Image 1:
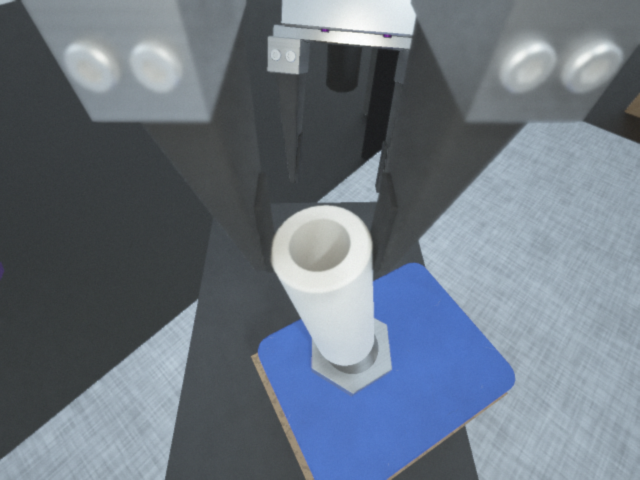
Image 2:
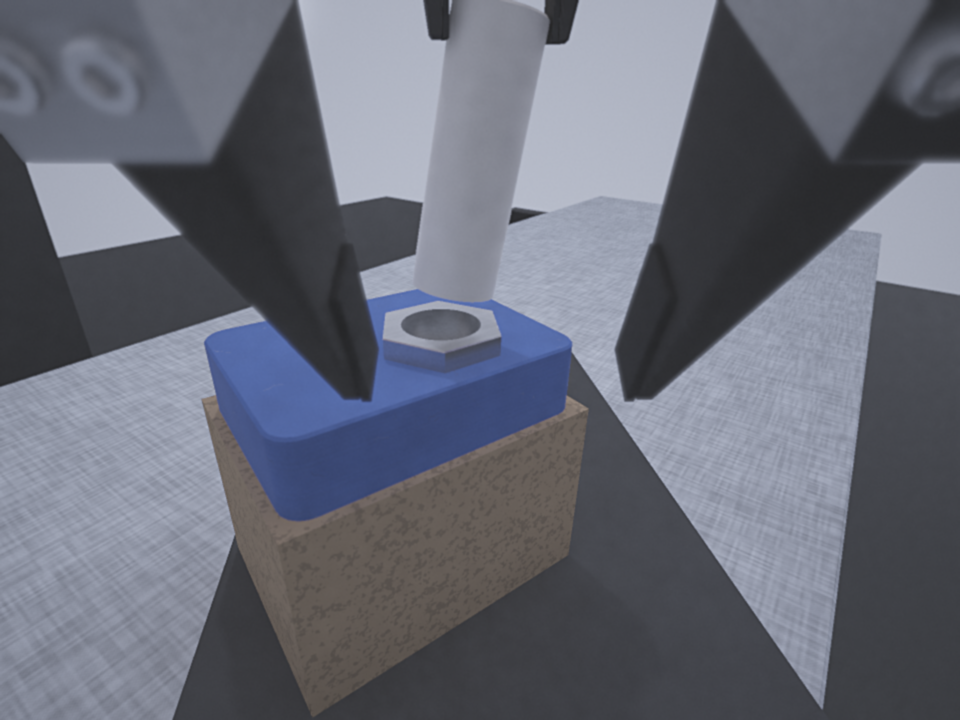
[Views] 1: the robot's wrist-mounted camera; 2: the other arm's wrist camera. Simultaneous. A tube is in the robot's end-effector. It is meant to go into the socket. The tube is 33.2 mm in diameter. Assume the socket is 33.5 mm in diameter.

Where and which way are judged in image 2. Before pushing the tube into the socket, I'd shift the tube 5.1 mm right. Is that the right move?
No. That move goes the wrong way. Swing the tube's rear end 9.4° left and 3.0° closer to the camera, pivoting on its tip. Shift the tube 5.1 mm left. Then guide it straight in.
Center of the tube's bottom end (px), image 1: (344, 335)
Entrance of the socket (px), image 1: (350, 345)
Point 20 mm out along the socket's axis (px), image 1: (354, 333)
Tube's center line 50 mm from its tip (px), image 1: (335, 300)
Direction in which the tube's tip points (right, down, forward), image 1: [0.17, 0.53, 0.83]
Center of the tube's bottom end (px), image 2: (453, 287)
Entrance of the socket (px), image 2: (441, 323)
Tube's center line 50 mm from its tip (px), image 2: (475, 157)
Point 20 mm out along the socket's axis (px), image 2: (440, 277)
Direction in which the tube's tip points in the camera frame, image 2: [-0.18, 0.90, 0.39]
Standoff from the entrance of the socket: 15.8 mm
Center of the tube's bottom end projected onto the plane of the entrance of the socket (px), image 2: (453, 323)
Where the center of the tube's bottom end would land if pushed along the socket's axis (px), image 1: (342, 344)
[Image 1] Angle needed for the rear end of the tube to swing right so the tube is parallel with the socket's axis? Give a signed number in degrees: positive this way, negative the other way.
8.4
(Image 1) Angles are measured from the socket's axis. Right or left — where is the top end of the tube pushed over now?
It is pushed over to the left.
